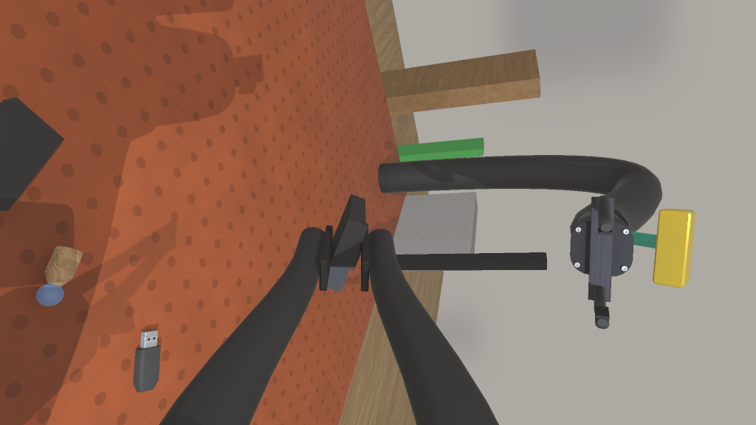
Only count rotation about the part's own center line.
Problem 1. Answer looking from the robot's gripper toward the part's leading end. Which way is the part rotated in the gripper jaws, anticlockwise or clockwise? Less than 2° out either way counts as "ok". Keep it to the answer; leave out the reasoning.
clockwise
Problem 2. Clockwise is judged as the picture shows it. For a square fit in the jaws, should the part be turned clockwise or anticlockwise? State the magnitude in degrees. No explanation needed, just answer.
20° anticlockwise
